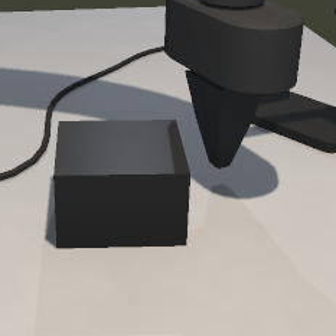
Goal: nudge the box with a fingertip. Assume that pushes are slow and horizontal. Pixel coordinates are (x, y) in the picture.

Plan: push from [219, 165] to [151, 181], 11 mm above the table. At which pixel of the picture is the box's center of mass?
[119, 180]

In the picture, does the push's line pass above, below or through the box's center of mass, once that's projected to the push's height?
Above it

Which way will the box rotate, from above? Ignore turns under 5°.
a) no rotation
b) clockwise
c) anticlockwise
c
